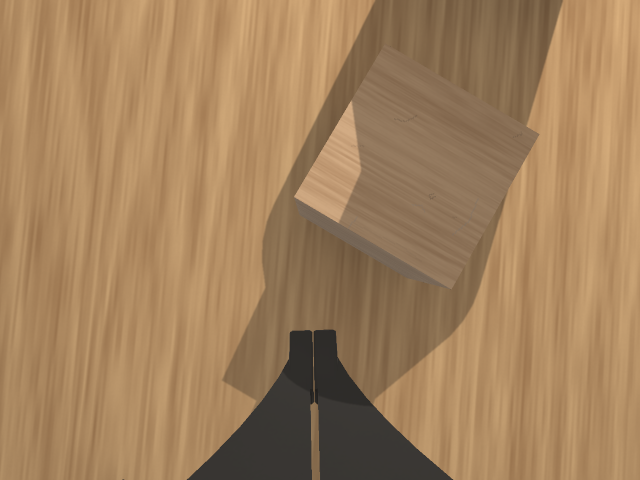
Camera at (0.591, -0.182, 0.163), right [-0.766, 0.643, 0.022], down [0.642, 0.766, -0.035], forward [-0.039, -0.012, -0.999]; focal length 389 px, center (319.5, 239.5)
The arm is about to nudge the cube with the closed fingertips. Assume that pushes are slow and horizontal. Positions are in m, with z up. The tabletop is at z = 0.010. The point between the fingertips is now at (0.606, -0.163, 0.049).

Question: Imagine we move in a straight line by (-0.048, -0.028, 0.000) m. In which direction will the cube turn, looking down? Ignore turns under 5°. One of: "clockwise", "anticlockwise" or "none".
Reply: clockwise
